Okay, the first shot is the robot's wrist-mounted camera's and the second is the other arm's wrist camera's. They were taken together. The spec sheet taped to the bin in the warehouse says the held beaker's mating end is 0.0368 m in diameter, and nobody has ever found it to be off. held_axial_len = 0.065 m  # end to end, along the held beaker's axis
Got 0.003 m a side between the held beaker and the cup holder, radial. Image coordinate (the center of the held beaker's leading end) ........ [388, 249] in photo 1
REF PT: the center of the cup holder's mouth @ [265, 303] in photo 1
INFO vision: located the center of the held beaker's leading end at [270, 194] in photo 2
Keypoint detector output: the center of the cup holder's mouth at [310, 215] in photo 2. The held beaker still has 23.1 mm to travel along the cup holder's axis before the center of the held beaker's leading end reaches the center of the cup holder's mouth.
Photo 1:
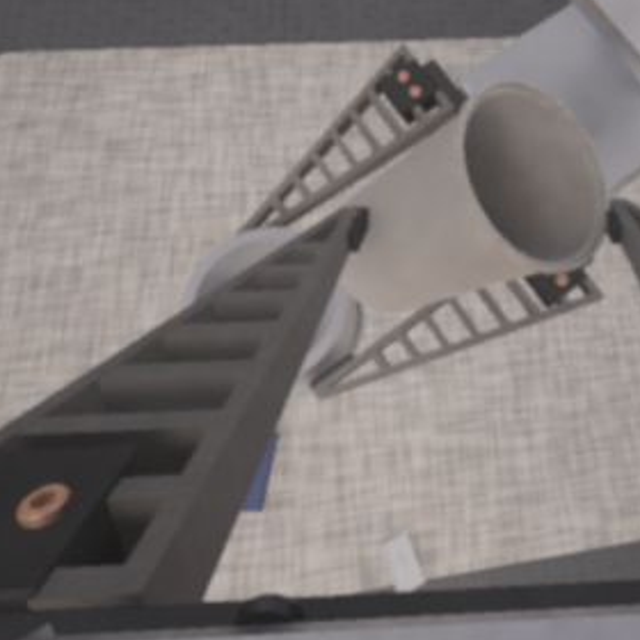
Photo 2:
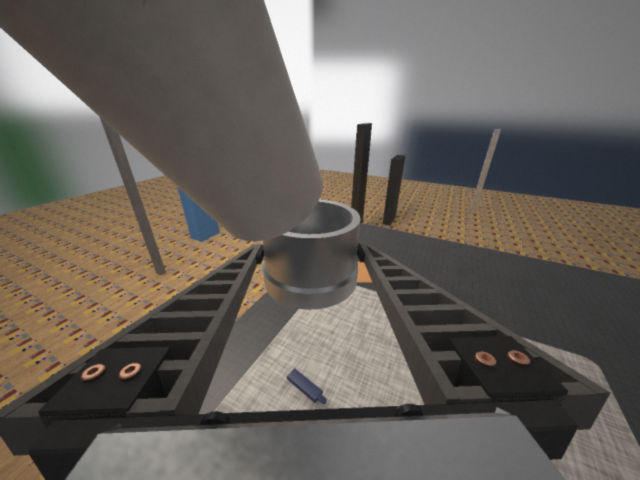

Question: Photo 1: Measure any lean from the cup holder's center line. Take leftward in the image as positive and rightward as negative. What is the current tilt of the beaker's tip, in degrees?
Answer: 33°

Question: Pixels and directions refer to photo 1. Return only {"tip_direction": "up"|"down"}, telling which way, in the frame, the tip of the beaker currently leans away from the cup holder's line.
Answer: {"tip_direction": "down"}

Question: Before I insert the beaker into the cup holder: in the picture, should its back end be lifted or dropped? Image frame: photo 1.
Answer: Dropped

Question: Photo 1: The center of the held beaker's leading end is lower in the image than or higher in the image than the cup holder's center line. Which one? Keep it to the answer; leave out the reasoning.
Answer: Higher

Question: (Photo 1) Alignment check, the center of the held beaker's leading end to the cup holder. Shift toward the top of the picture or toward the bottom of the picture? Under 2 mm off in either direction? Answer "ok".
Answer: Down
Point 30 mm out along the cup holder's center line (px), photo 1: [236, 278]
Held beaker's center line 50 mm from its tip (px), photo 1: [497, 193]
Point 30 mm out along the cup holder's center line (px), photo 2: [310, 154]
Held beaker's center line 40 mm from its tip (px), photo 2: [187, 67]
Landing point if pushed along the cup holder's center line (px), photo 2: [274, 253]
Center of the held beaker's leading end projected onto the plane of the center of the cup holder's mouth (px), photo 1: [392, 270]

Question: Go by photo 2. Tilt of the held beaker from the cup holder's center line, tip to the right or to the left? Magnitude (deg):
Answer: Right, 20°

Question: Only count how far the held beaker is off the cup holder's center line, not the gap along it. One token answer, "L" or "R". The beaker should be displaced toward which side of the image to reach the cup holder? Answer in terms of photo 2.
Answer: R

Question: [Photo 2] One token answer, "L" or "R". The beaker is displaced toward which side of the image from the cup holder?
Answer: L
